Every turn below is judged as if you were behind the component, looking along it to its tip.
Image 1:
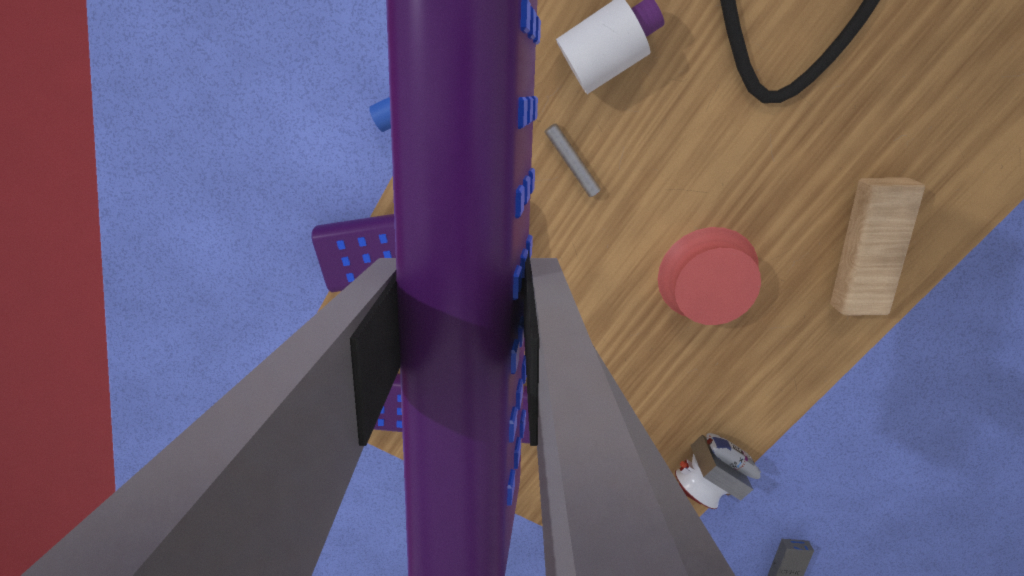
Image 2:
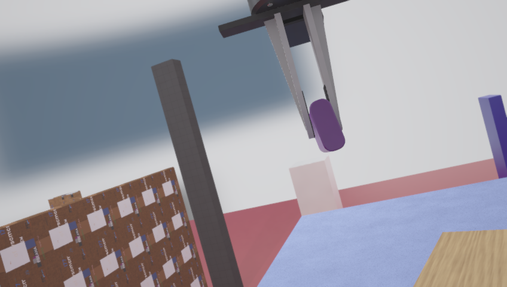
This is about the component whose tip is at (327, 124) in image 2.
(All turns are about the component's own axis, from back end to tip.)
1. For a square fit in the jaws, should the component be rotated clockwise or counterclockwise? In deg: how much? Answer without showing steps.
6° counterclockwise
